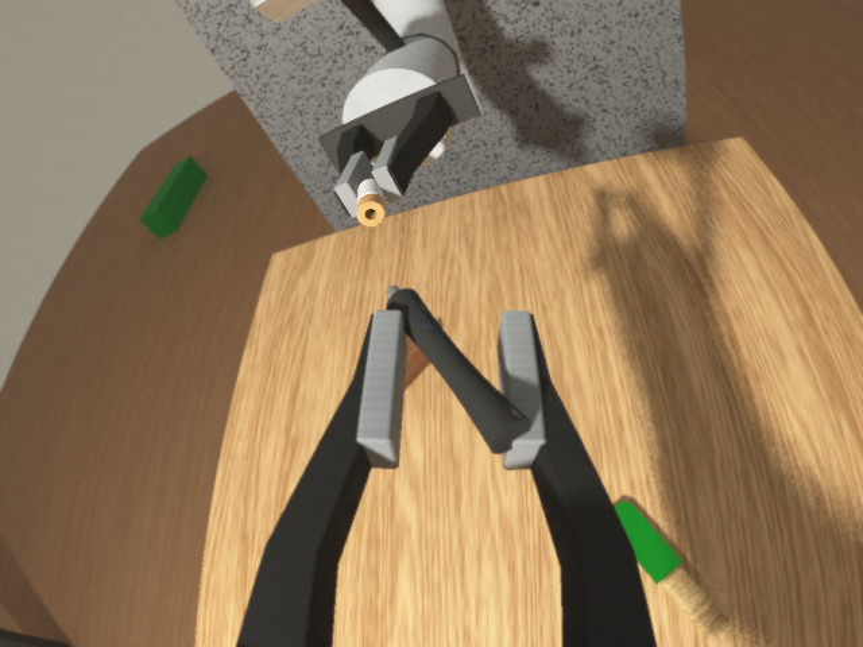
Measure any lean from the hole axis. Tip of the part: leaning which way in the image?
Left
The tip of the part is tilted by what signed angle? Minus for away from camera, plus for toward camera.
-2°
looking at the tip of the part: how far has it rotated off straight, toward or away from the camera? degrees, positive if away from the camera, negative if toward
+2°
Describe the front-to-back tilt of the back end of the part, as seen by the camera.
Leaning toward the camera
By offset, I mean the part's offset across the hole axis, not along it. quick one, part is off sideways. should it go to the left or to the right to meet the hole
to the left
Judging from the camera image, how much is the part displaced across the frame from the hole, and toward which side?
5.2 mm toward the right
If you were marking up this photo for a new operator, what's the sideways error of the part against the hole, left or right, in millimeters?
Right, 5.2 mm
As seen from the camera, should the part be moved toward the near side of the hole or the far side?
far
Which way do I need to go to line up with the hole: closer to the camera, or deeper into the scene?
Deeper into the scene.
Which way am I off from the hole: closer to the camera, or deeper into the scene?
Closer to the camera.
